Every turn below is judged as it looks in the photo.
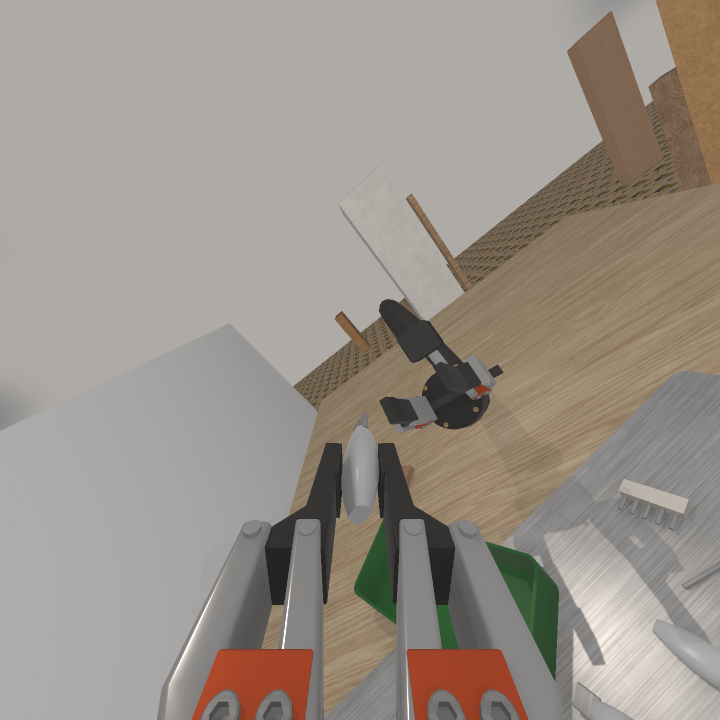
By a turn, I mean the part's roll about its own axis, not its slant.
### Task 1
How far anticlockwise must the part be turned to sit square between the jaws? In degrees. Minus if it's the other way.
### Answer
+28.0
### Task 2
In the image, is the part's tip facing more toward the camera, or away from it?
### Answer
Away
